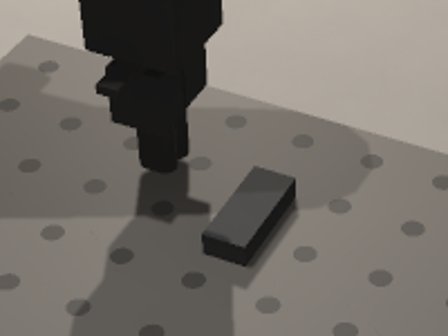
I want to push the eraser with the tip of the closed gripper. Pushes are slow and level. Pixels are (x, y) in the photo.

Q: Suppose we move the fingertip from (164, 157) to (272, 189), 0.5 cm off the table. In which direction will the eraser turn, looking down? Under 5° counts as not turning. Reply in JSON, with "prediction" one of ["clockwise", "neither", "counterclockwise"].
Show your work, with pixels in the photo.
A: In the photo, it goes mostly right.
The center of mass is at (250, 215).
The push's line passes above the center of mass.
Pushing right, above the center of mass, turns it clockwise.
Answer: {"prediction": "clockwise"}
